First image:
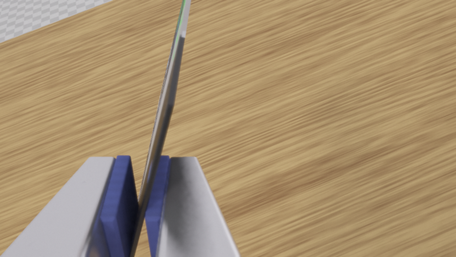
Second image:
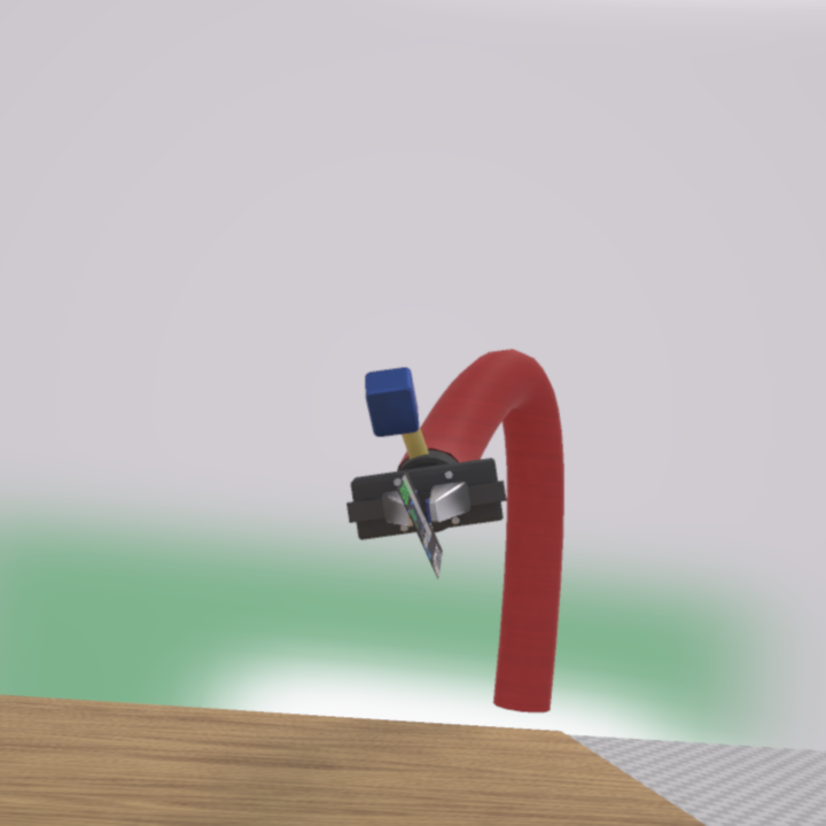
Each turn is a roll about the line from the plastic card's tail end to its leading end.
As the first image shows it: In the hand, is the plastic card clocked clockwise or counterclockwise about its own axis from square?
Clockwise
